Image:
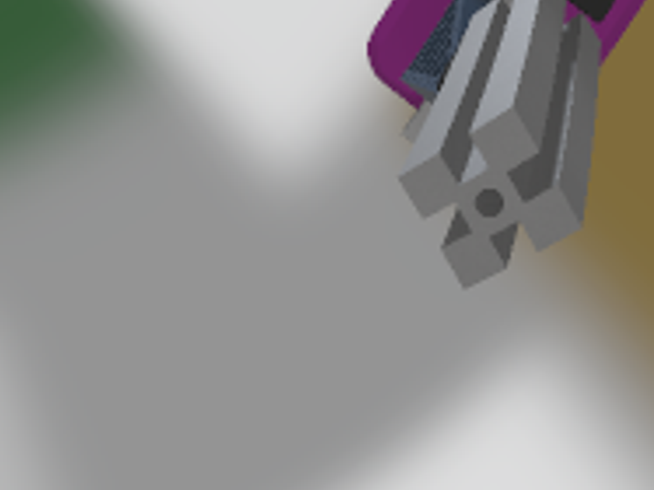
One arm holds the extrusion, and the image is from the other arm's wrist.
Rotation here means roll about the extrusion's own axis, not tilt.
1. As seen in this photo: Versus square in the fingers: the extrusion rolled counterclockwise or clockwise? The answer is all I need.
Clockwise

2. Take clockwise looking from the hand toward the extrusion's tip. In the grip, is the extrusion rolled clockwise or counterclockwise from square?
Counterclockwise

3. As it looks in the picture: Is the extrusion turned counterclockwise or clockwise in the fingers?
Clockwise

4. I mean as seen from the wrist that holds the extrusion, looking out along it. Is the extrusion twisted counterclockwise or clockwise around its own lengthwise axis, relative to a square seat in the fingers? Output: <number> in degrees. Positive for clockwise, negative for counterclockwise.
-19.8
